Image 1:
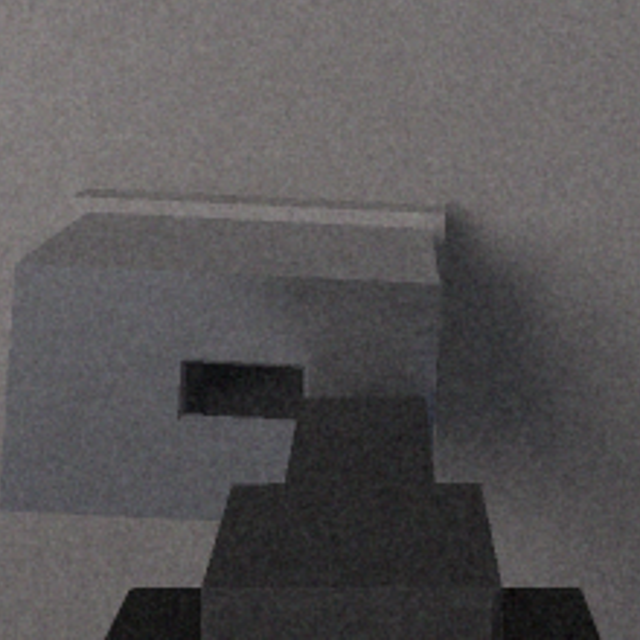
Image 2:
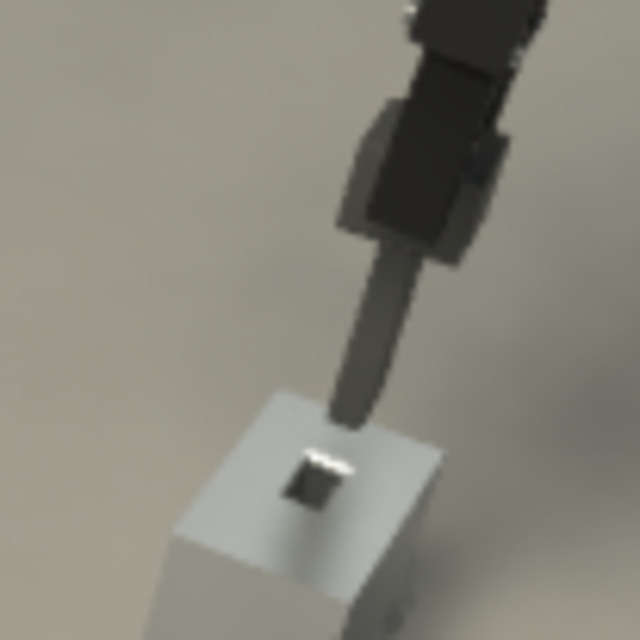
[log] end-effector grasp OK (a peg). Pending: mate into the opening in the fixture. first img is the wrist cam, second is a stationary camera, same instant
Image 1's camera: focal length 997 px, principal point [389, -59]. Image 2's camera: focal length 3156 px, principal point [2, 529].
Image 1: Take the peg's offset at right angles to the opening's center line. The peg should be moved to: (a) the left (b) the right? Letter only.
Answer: a
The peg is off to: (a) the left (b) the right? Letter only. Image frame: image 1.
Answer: b
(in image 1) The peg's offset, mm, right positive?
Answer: 17.0 mm
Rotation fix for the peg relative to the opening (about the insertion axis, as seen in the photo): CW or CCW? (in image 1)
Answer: CW
